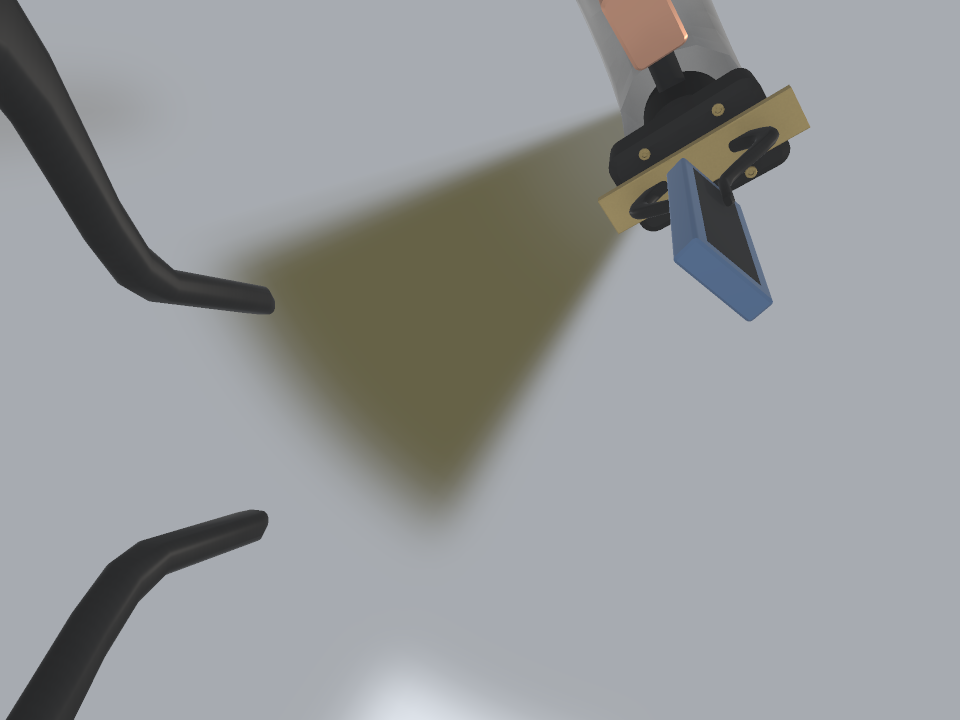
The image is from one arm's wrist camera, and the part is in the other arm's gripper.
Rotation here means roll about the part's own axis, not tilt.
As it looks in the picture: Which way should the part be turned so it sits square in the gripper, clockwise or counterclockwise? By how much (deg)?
clockwise, 18.2 degrees

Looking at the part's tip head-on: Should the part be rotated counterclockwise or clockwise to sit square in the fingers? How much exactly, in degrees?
clockwise, 18.2 degrees

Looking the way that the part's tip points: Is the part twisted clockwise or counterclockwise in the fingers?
clockwise

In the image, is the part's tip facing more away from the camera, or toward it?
toward

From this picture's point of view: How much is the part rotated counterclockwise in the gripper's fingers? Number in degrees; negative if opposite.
18.2
